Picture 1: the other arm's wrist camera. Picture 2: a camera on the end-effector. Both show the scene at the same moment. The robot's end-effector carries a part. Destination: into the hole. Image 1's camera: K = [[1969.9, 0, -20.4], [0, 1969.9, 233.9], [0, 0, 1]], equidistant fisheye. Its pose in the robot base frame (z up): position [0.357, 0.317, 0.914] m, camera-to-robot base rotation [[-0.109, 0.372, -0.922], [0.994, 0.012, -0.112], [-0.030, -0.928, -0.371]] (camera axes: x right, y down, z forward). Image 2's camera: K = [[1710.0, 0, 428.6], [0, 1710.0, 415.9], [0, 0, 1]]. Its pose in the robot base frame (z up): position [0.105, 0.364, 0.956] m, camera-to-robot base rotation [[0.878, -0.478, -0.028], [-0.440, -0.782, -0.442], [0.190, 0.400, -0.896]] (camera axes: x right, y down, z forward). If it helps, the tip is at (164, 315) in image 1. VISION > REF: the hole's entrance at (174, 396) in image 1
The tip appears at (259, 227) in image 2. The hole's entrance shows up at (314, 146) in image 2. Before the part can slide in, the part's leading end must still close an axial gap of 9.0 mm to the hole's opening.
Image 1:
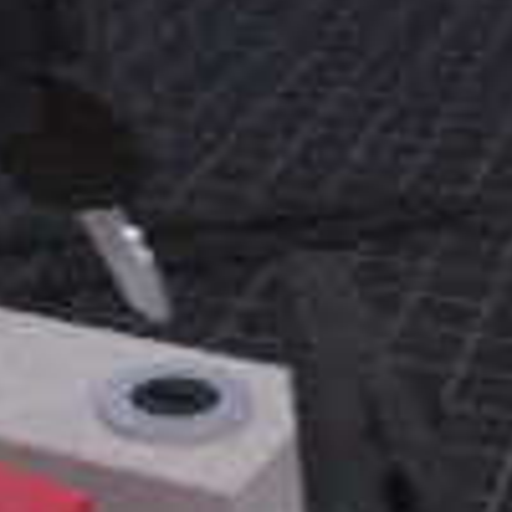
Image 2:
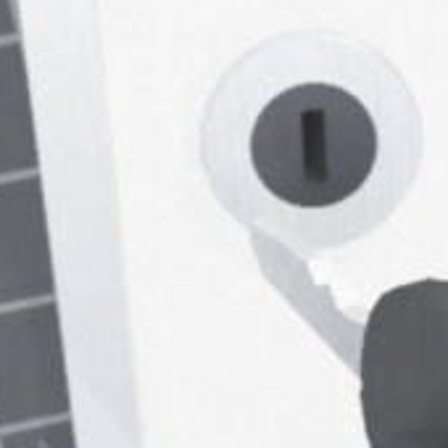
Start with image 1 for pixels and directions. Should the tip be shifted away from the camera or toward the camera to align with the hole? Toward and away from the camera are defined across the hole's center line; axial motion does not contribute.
toward

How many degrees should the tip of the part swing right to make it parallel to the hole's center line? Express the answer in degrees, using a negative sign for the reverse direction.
-25

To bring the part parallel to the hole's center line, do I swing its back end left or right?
right

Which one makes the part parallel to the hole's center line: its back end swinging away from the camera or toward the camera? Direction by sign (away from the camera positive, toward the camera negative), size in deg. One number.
14

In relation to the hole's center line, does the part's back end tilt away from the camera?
no
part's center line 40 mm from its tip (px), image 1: (42, 102)
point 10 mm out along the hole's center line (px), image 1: (175, 333)
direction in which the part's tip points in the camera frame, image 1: [0.46, 0.74, 0.49]
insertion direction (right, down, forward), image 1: [0.03, 0.93, 0.37]
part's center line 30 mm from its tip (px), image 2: (425, 400)
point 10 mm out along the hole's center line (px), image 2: (327, 172)
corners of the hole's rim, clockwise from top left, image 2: (299, 110), (324, 108), (328, 180), (304, 182)
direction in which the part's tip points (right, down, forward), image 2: [-0.54, -0.57, 0.62]
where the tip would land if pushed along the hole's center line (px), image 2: (250, 201)
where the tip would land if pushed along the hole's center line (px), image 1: (163, 370)

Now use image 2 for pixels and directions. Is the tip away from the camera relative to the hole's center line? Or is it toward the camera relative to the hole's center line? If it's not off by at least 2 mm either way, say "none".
away

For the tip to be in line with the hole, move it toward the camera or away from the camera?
toward
